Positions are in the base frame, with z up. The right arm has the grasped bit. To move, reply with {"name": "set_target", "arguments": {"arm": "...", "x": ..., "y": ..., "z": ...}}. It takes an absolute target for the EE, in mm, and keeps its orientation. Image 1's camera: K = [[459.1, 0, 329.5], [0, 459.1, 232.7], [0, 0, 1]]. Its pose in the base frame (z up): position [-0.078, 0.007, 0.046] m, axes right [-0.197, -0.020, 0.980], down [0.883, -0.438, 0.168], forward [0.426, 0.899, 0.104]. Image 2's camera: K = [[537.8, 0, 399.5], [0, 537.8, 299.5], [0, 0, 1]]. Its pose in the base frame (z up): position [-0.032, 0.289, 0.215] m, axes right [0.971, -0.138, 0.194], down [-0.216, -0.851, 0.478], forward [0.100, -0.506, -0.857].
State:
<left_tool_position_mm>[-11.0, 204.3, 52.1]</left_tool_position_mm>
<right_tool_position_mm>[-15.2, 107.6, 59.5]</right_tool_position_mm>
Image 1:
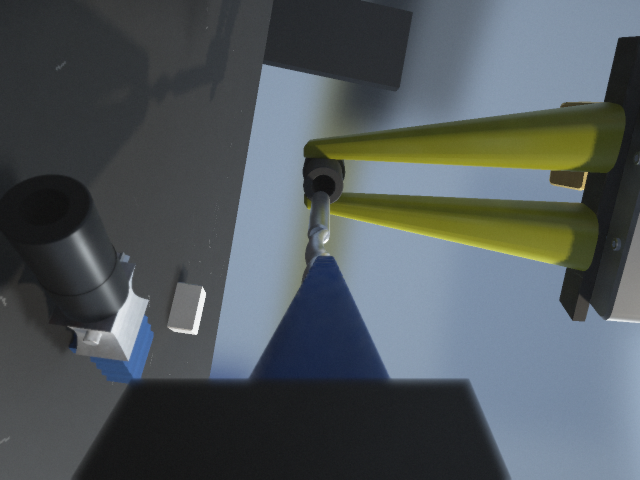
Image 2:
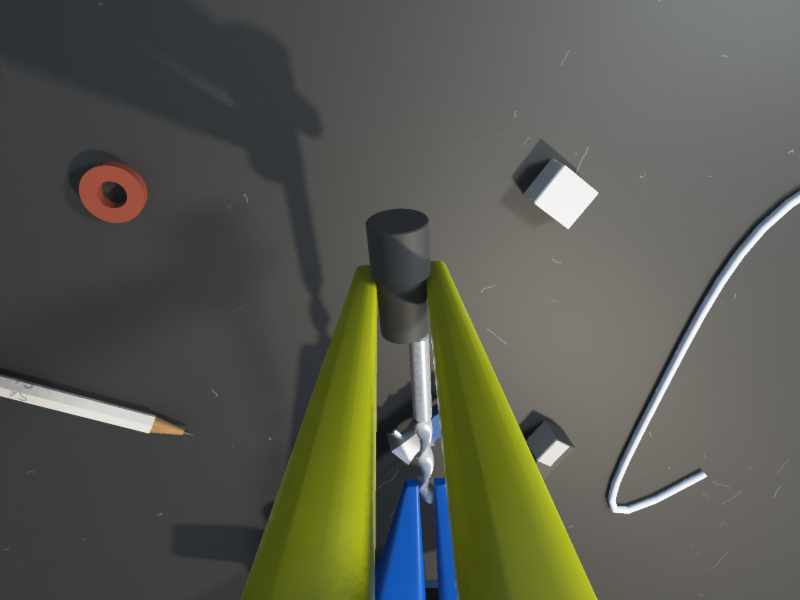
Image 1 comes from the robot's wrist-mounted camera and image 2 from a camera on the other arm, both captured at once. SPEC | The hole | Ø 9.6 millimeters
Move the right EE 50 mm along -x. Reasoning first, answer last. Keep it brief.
Now at [-15.2, 107.6, 59.5]
Move by [-50.0, 0.0, 0.0]
x: -15.2 - 50.0 = -65.2
y: 107.6 + 0.0 = 107.6
z: 59.5 + 0.0 = 59.5
Final answer: {"name": "set_target", "arguments": {"arm": "right", "x": -65.2, "y": 107.6, "z": 59.5}}

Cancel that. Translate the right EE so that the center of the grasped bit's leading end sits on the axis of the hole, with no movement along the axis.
{"name": "set_target", "arguments": {"arm": "right", "x": -20.1, "y": 108.0, "z": 59.5}}
